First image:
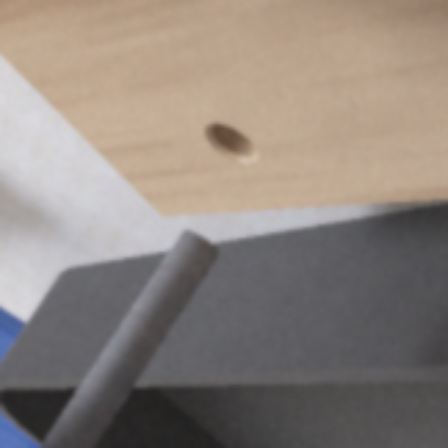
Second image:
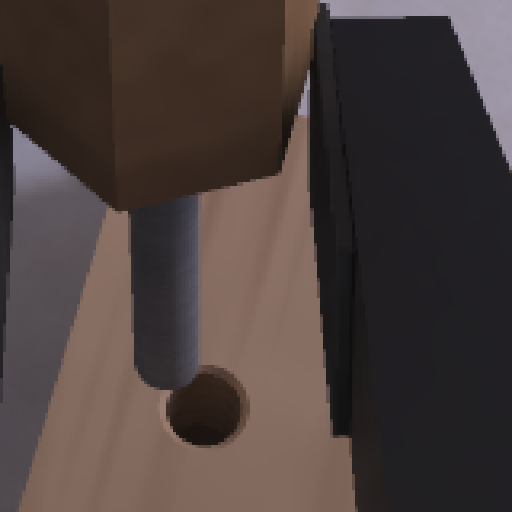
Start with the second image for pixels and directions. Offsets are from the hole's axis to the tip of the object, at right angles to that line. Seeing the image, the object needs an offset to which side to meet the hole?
The right
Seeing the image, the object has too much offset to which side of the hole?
The left
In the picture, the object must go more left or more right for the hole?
More right
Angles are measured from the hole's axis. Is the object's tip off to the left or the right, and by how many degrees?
The right, 3°
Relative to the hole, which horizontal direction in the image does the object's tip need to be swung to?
Left
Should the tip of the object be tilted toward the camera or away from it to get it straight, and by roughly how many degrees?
Away from the camera, 11°
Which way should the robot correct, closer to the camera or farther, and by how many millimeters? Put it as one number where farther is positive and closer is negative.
+0.6 mm
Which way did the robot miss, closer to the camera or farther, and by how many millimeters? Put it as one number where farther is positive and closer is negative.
-0.6 mm
